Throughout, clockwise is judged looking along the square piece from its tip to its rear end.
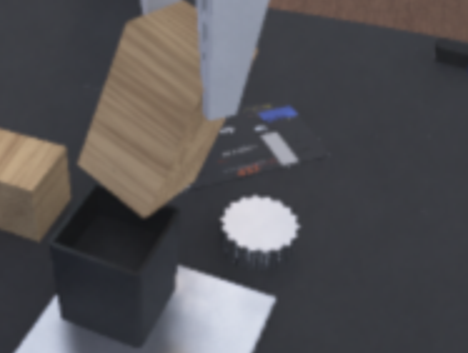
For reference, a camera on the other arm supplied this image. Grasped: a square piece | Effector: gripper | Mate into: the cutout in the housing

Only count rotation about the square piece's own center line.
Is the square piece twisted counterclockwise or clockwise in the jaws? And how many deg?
32.7° clockwise
